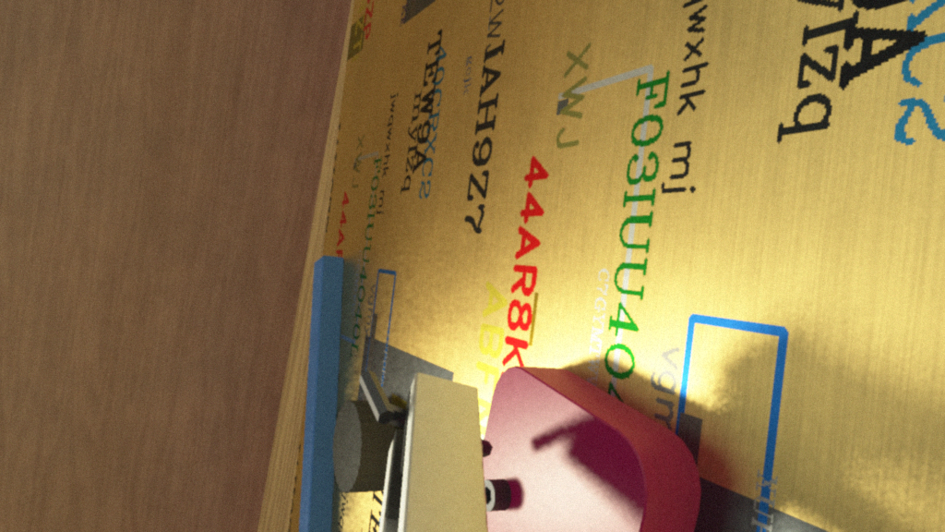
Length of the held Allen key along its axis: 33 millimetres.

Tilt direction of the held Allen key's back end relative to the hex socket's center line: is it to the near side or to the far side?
near side

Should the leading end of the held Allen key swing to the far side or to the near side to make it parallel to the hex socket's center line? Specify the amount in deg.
near side, 19°

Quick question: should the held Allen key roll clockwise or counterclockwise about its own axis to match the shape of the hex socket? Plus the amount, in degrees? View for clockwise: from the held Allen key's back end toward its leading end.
Hard to tell from this view: somewhere between 8° counterclockwise and 36° counterclockwise. A closer look or another angle would help.

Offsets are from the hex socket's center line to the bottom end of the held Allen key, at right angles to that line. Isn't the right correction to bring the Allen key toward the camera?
No

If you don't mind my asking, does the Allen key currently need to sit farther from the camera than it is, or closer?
farther

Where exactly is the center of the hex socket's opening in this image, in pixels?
(487, 495)

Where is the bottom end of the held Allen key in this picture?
(487, 449)

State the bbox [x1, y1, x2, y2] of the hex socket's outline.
[483, 486, 491, 504]

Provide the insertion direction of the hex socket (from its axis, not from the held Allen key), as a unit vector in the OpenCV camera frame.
[0.88, 0.11, 0.47]

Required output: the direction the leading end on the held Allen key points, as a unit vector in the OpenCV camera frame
[0.67, 0.41, 0.62]

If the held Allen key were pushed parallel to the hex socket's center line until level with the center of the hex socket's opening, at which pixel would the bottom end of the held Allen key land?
(496, 449)

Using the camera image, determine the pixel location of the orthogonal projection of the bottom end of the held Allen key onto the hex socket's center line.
(478, 496)
